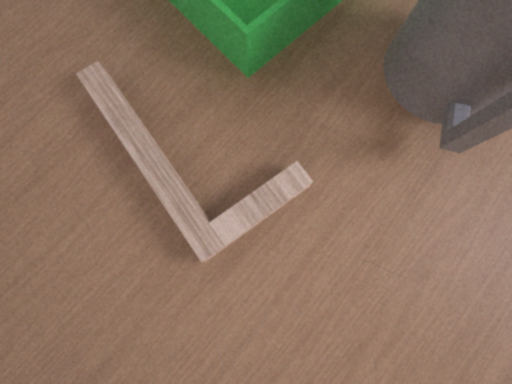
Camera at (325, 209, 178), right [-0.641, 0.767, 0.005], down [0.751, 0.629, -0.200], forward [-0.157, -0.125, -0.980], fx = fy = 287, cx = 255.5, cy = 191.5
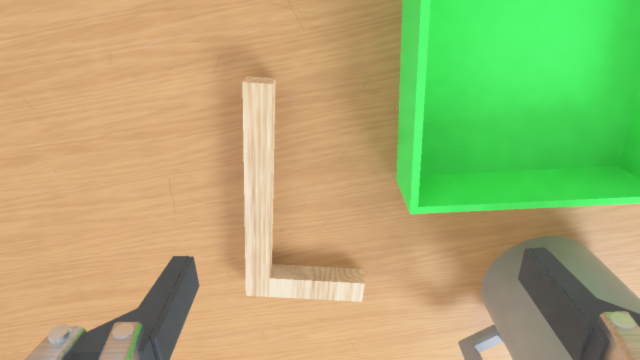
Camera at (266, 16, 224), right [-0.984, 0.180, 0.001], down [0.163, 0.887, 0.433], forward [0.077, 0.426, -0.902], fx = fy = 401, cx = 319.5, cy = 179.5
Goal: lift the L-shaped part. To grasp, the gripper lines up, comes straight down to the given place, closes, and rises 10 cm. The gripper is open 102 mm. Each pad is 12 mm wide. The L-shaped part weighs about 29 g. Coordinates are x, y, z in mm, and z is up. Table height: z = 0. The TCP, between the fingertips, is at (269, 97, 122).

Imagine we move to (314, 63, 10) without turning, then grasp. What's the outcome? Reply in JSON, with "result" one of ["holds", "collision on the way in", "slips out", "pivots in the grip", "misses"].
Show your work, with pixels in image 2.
Open fingertips: (154, 102) and (343, 97)
Their height above the table: 10 mm
Way in: clear.
The fingers overlap it by 5 mm from their tips.
Width at the pads: 15 mm
Once gripped, the pads press on it head-on.
Weight: about 29 g
Center of mass: (278, 225), 82 mm horizontally from the middle of where it's gripped
The pads can hold that.
Answer: {"result": "holds"}

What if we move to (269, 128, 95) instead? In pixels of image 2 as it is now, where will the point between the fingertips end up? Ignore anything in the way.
(362, 285)

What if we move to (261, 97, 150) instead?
(396, 331)
